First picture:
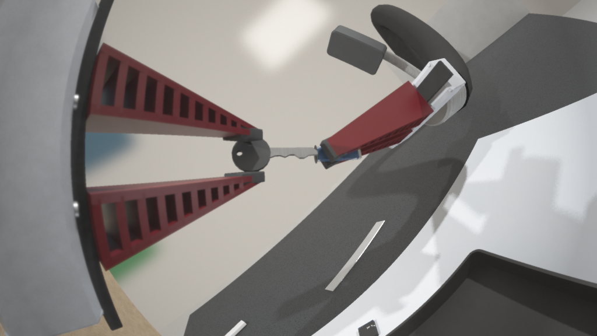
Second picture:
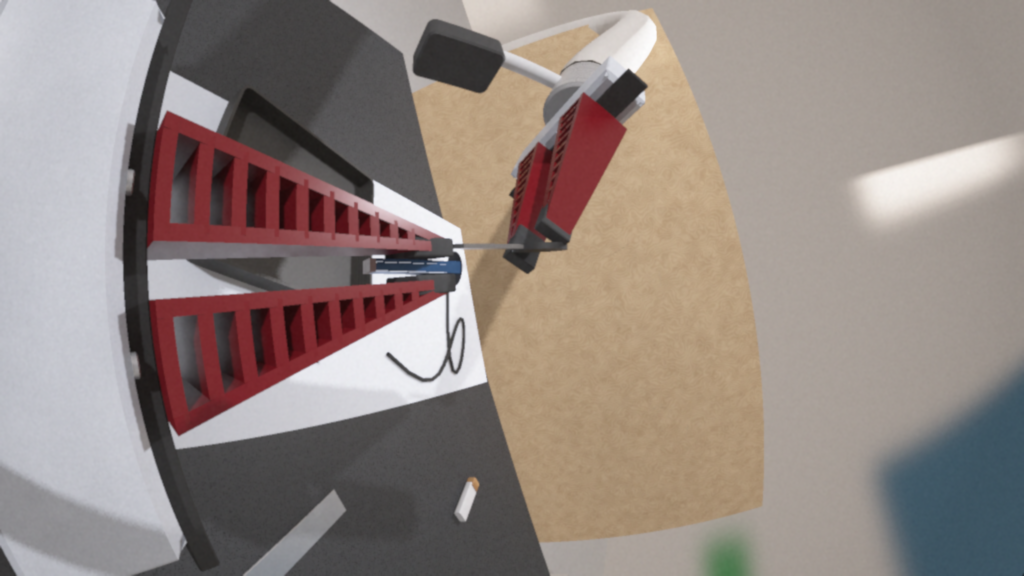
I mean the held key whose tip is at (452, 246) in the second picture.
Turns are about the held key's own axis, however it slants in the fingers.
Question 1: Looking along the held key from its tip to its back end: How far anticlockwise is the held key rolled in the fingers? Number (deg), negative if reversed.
-24
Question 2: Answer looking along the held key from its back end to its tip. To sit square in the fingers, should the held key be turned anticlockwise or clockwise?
Clockwise
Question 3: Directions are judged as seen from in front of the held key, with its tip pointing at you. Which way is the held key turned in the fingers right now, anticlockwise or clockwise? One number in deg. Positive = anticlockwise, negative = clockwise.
-24
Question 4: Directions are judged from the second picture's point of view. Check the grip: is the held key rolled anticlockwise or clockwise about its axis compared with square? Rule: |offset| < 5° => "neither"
Clockwise
